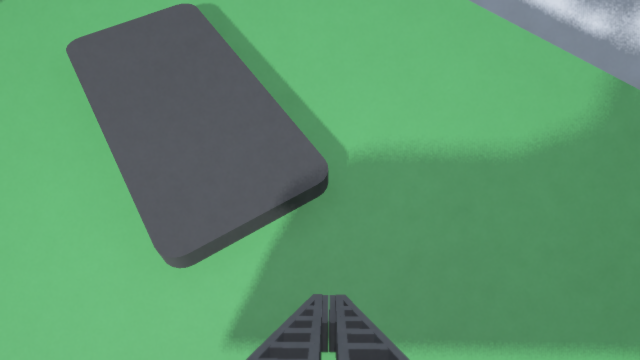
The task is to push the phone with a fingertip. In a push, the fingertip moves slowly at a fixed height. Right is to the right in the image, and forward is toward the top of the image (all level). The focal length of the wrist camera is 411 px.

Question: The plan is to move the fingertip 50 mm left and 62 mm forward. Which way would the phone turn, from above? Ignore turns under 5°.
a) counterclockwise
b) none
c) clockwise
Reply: b

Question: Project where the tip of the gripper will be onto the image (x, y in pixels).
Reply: (207, 162)

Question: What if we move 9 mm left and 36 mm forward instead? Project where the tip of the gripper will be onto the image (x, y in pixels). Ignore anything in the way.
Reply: (302, 216)

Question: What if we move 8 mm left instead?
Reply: (305, 308)

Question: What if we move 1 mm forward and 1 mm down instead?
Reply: (330, 305)
